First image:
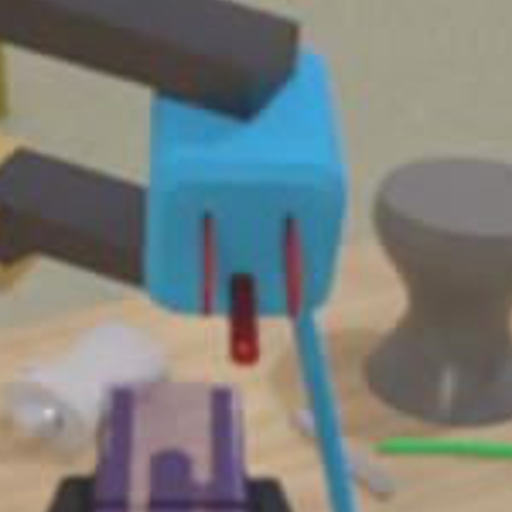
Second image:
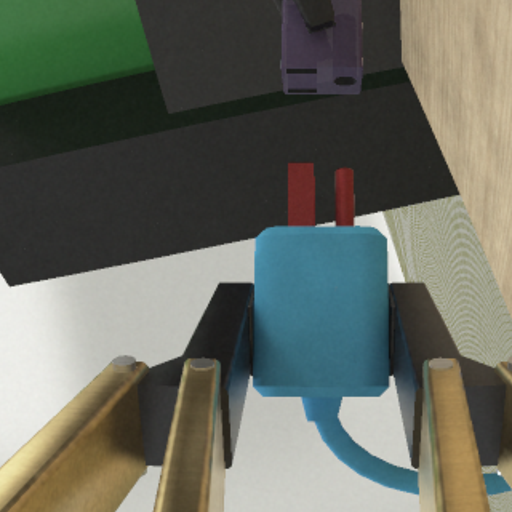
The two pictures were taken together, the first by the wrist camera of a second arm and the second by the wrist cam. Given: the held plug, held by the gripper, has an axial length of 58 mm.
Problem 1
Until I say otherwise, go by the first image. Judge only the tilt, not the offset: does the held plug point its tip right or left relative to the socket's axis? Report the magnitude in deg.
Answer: 0 degrees
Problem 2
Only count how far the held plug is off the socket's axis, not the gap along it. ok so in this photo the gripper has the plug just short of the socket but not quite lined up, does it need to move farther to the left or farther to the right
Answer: farther to the left
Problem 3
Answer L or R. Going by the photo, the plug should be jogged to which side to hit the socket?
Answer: L
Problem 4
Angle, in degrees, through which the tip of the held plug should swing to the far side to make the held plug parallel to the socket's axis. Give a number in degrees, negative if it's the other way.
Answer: 0
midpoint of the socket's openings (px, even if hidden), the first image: [171, 434]
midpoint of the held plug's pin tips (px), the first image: [248, 330]
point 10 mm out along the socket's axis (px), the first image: [171, 379]
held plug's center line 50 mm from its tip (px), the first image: [236, 139]
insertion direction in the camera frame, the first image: [0.01, 0.65, -0.76]
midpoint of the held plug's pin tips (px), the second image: [321, 169]
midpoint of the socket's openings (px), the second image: [322, 81]
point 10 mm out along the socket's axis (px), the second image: [322, 117]
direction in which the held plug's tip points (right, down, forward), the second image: [0.00, -0.96, 0.28]
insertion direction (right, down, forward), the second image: [0.00, -0.96, 0.28]
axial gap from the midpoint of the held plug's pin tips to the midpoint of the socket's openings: 20.3 mm
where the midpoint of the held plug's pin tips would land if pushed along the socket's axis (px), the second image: [321, 97]
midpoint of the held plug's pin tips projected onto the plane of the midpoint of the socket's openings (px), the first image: [254, 434]
